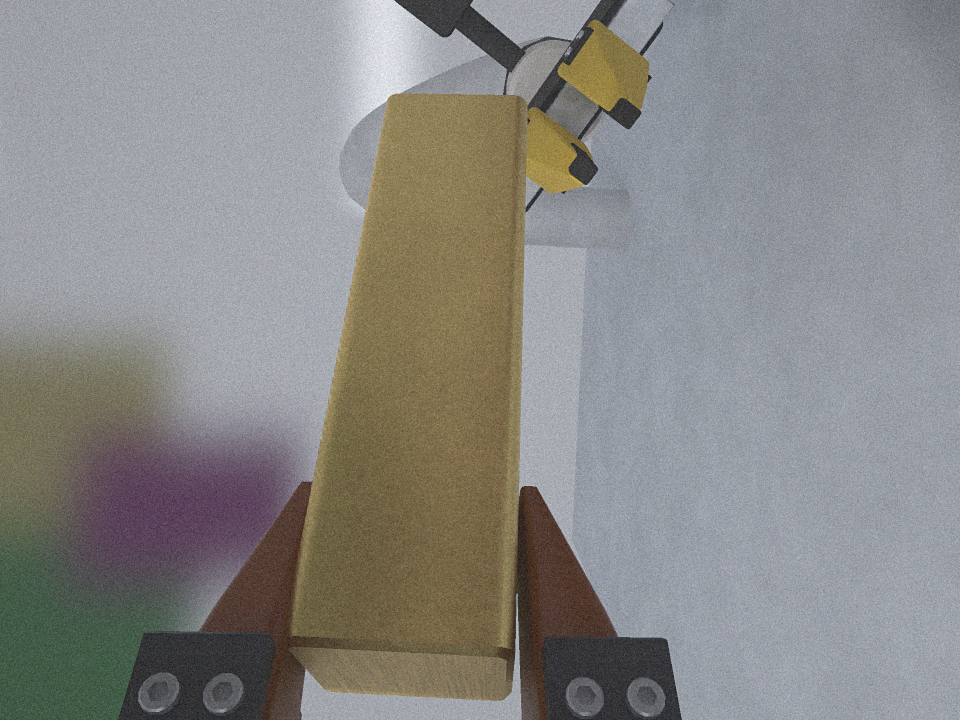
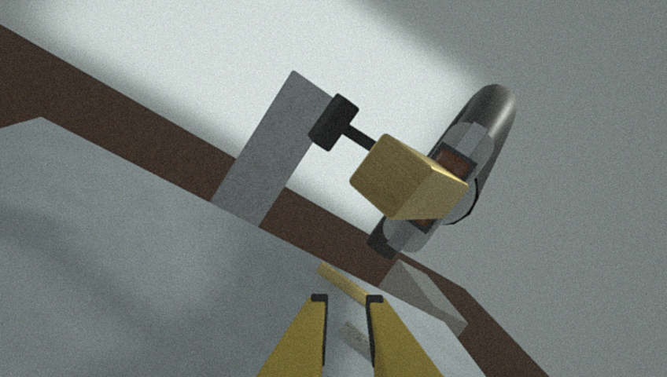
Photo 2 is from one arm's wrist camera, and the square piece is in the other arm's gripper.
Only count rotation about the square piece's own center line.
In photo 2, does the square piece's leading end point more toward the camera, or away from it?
Toward
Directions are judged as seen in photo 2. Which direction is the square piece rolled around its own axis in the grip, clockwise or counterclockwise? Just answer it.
Clockwise
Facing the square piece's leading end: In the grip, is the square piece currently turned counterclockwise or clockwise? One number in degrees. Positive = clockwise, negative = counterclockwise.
4.1
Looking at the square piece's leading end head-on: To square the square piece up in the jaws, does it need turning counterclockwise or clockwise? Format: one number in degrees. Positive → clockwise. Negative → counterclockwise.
-4.1
